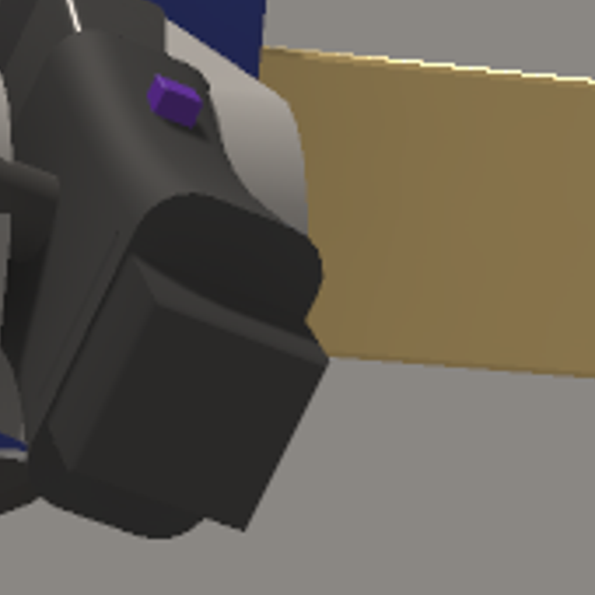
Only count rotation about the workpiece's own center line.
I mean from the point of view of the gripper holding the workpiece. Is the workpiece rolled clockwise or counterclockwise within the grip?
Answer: counterclockwise

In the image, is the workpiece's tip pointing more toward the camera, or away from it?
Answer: toward
